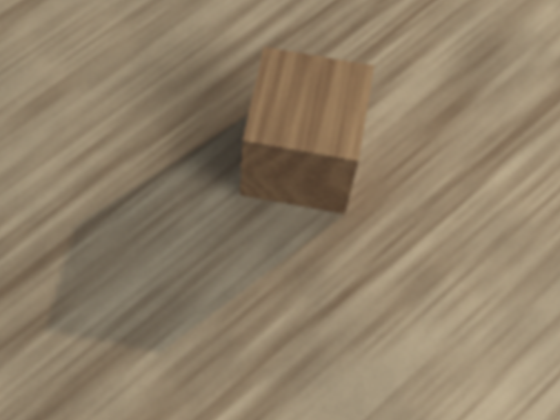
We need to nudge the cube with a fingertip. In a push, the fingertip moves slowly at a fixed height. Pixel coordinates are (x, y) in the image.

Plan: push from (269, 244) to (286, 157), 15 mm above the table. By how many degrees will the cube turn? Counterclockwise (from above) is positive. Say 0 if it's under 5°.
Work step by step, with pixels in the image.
In the image, it goes mostly up.
The center of mass is at (305, 132). Projected to the push's height, it's at (303, 139).
The push's line passes left of the center of mass.
Pushing up, left of the center of mass, turns it clockwise.
Answer: -8
